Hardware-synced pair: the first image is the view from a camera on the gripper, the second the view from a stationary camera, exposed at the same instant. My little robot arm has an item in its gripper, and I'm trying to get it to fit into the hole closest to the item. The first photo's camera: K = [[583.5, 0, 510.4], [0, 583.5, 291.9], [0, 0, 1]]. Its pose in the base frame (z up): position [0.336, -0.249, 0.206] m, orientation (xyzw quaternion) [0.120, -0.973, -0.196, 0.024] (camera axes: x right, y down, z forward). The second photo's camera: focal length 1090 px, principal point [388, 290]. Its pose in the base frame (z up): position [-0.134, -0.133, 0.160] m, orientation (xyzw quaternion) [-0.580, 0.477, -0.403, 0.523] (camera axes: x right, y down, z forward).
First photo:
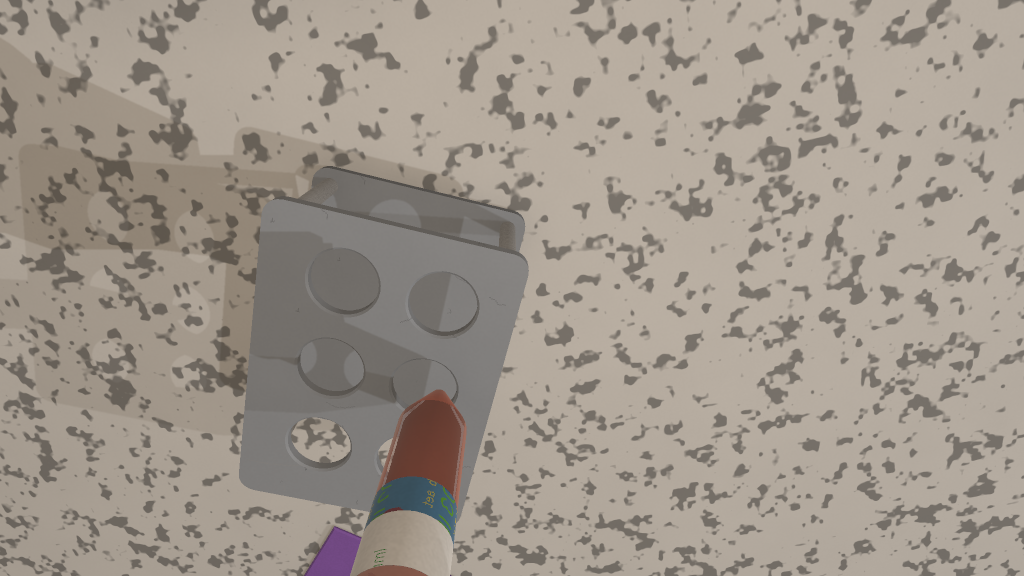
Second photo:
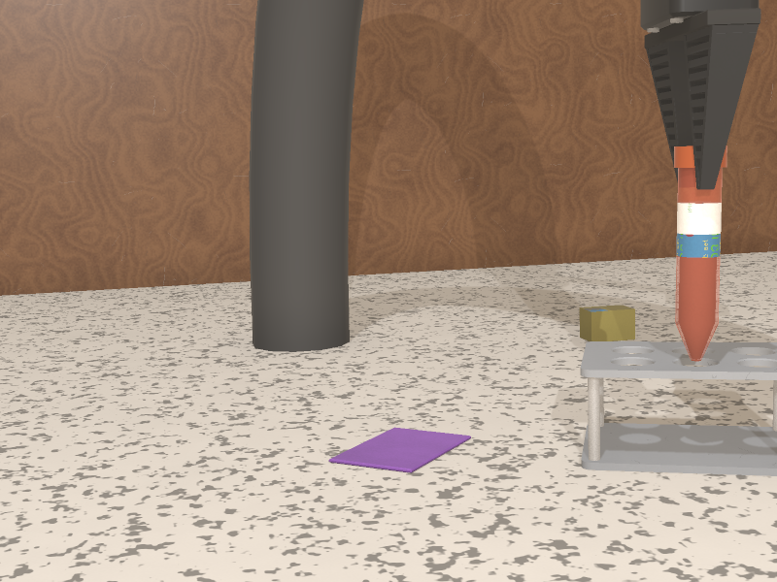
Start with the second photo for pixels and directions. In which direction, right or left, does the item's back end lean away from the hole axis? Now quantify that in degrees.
right, 1 deg

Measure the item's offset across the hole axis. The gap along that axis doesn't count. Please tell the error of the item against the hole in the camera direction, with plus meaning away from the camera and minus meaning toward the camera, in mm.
-5 mm

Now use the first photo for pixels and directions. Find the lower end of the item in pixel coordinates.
[439, 396]

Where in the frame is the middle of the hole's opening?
[423, 388]

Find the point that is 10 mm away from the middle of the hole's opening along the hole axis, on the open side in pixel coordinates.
[418, 409]

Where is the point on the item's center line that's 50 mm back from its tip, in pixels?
[410, 531]

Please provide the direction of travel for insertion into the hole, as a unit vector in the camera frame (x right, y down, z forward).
[0.00, -0.39, 0.92]

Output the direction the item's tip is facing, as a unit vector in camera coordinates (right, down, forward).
[0.00, -0.37, 0.93]

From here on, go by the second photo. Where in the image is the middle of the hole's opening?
[695, 361]

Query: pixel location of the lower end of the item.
[695, 360]

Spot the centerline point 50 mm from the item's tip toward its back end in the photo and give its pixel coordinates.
[698, 241]

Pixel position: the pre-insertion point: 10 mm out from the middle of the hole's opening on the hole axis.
[695, 338]

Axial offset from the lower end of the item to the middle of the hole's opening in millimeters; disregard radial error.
2 mm

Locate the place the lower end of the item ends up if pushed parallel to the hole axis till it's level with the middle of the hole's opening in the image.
[695, 364]

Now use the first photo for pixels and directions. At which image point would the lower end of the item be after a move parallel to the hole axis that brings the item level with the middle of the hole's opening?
[439, 392]
